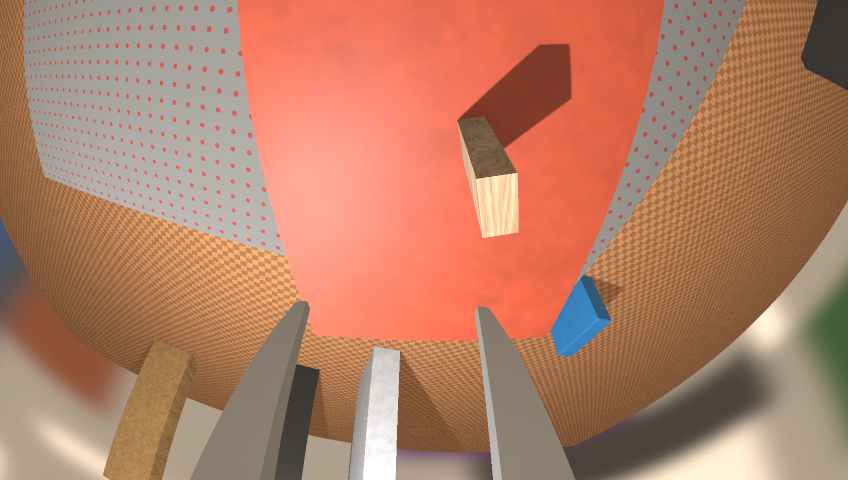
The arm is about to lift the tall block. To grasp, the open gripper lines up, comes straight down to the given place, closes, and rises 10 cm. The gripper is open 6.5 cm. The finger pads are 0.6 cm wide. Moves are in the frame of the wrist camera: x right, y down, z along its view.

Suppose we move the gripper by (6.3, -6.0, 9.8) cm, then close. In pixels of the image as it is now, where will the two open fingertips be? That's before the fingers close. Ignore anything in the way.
(450, 189) and (539, 193)

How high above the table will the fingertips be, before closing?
11.6 cm

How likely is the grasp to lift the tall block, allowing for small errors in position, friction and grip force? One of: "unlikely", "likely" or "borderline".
likely

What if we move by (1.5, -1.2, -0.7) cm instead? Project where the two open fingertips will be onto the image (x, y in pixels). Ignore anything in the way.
(339, 276) and (520, 280)

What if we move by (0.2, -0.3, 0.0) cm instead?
(313, 298) and (481, 302)

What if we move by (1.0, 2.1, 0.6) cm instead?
(340, 353) and (496, 355)

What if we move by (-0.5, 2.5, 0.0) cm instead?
(301, 363) and (460, 370)

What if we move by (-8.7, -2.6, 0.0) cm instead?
(155, 239) and (260, 242)

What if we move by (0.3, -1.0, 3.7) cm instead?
(340, 271) and (470, 274)

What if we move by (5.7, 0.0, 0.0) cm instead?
(456, 307) and (604, 302)
